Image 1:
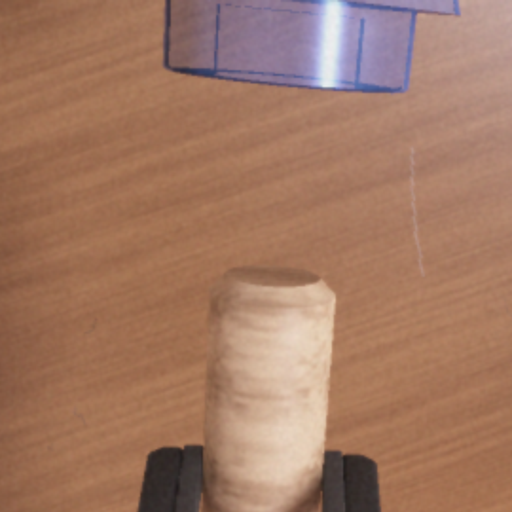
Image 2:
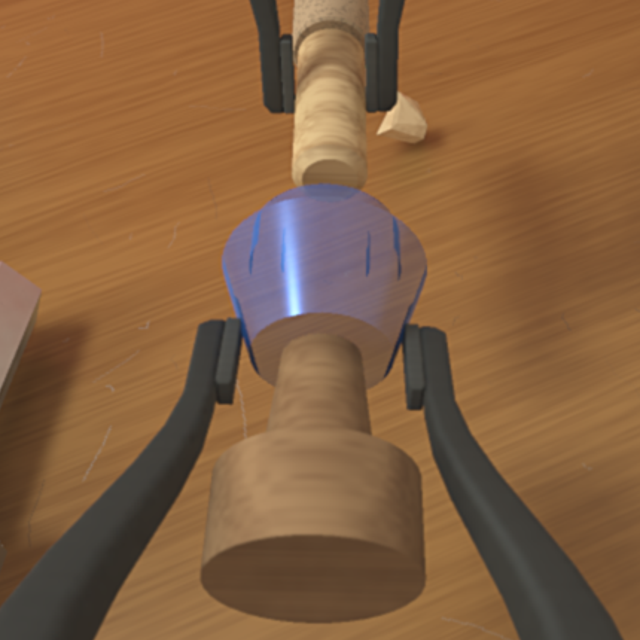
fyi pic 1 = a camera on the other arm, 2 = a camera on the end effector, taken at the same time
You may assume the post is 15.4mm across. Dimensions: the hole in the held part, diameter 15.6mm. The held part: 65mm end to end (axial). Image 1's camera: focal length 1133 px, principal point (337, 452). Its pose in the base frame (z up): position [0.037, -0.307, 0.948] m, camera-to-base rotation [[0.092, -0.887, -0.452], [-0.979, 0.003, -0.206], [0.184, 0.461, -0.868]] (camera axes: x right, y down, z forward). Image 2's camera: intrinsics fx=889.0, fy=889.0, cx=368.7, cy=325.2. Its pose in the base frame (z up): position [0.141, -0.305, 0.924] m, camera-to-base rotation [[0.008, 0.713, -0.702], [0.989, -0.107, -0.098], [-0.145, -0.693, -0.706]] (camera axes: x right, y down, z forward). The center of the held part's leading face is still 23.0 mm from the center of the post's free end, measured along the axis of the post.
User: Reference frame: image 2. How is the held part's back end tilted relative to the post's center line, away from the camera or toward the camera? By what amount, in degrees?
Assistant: Away, 1°
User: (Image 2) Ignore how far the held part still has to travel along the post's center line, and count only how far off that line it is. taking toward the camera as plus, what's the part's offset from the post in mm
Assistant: +7 mm
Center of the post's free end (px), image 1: (273, 275)
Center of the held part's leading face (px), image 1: (286, 80)
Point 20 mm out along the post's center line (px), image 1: (282, 103)
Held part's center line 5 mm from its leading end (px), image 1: (289, 30)
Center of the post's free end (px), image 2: (329, 180)
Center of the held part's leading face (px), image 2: (326, 237)
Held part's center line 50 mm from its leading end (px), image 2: (317, 486)
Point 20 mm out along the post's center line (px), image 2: (329, 252)
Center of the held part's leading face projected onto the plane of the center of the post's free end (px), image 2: (327, 154)
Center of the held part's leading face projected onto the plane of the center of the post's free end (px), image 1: (274, 289)
